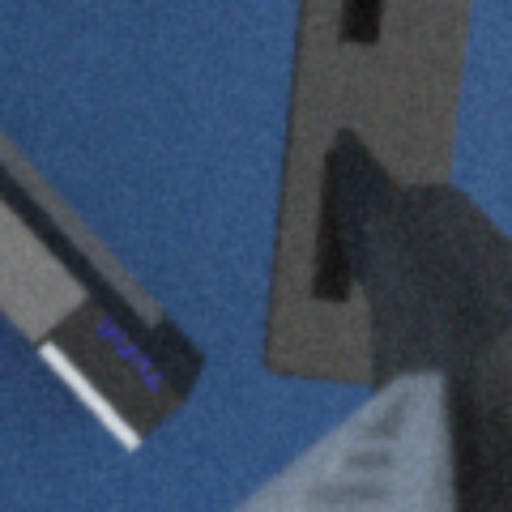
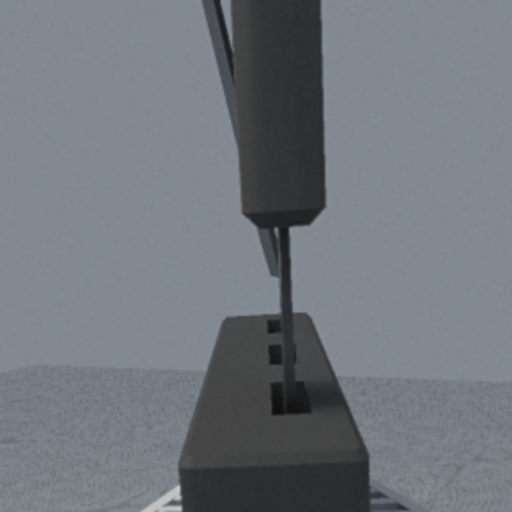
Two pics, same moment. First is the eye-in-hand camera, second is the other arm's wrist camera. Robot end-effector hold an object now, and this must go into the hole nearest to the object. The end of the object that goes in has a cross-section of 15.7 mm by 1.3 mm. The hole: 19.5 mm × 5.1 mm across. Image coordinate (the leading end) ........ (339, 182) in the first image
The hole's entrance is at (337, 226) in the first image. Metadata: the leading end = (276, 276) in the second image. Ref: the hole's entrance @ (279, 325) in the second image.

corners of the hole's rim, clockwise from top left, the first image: (325, 147), (366, 152), (349, 303), (309, 299)
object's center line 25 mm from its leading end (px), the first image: (369, 225)
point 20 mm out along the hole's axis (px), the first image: (327, 256)
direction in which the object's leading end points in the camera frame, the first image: [-0.12, -0.24, 0.96]
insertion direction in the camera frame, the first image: [0.07, -0.21, 0.98]
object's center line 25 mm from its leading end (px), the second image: (247, 152)
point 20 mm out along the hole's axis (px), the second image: (275, 231)
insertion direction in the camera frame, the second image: [0.07, 0.96, 0.28]
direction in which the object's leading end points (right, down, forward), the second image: [0.26, 0.93, 0.24]
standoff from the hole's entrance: 11 mm
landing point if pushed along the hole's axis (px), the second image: (279, 331)
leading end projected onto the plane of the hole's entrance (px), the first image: (344, 168)

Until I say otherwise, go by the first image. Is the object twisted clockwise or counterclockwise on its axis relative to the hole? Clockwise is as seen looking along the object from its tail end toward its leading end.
counterclockwise

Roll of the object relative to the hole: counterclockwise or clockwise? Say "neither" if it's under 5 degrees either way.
counterclockwise

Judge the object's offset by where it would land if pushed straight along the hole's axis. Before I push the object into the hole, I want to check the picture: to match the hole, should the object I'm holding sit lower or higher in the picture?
lower

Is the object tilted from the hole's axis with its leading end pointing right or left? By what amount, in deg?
11 degrees left

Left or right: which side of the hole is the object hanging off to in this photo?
right

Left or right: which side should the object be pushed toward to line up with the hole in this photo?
left

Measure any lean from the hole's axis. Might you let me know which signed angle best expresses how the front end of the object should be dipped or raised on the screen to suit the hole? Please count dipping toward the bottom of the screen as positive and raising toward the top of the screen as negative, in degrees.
+2°

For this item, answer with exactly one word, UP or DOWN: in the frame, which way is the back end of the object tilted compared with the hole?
DOWN
